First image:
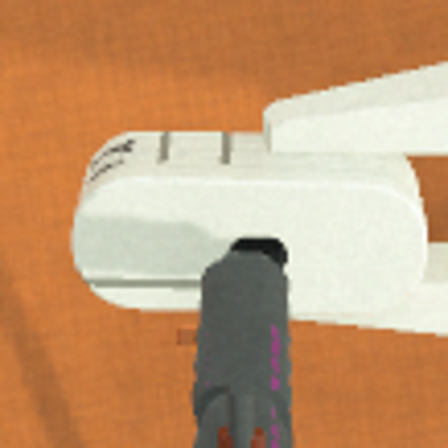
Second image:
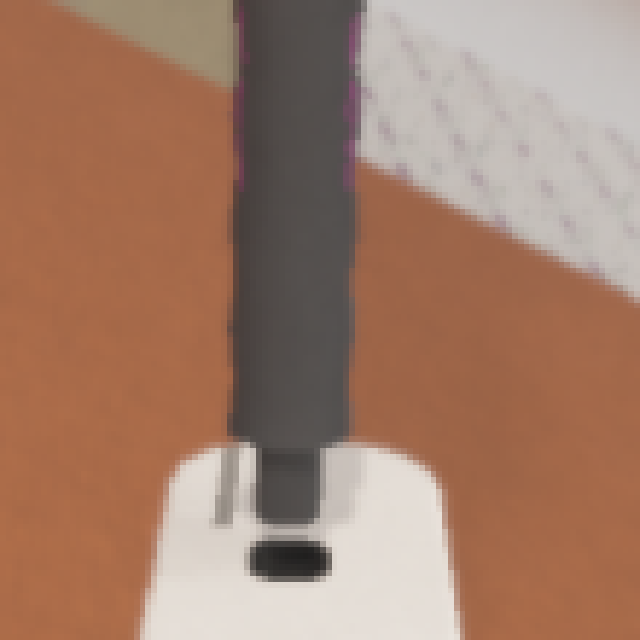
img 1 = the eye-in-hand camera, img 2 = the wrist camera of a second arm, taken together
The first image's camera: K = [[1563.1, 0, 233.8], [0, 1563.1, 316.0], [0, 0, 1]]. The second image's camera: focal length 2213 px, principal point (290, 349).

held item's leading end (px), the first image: (245, 266)
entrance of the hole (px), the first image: (258, 255)
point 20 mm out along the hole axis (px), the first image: (257, 332)
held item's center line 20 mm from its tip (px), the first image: (243, 345)
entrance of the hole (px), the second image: (289, 559)
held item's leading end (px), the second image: (287, 508)
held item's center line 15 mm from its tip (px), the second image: (293, 274)
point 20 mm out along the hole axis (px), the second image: (296, 244)
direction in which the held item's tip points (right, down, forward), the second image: [-0.02, 0.96, 0.28]
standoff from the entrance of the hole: 2.8 mm
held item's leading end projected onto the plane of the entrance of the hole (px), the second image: (286, 550)
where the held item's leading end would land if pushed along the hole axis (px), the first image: (245, 256)
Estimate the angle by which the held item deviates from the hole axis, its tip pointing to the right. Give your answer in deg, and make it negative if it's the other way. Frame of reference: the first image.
0
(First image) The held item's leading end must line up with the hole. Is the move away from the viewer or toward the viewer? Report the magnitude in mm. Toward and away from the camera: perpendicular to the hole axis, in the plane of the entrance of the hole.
0.2 mm toward
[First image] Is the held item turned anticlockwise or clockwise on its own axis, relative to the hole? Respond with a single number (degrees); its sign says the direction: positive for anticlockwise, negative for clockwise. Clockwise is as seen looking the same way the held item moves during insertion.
0
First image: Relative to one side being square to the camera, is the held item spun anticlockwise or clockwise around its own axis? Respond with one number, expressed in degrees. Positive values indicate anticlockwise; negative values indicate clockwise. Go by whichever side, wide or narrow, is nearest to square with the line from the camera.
0
